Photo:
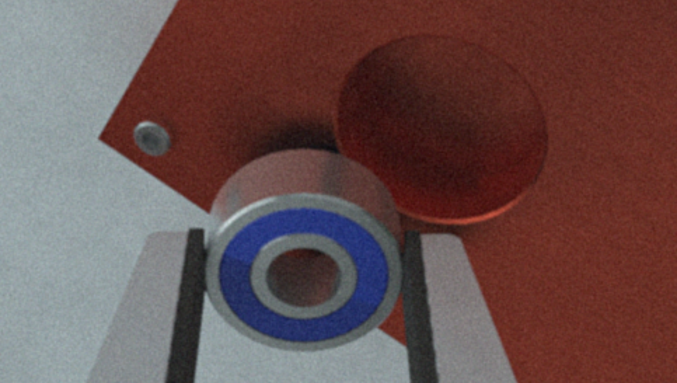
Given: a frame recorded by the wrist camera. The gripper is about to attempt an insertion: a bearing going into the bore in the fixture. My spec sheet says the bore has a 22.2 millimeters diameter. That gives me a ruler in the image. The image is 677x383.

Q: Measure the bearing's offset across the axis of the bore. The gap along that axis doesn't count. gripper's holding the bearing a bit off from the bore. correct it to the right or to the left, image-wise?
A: to the right

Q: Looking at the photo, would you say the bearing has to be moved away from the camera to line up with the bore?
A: No

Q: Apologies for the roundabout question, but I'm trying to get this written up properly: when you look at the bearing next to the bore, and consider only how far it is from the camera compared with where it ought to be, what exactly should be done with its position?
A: Move it closer to the camera

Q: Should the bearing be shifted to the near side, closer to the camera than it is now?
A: Yes

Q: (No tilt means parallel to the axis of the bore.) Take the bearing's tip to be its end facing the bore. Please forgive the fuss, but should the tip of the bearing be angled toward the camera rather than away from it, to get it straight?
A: Yes

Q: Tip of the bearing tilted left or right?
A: Left

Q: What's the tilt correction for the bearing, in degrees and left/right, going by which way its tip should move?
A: 16° right
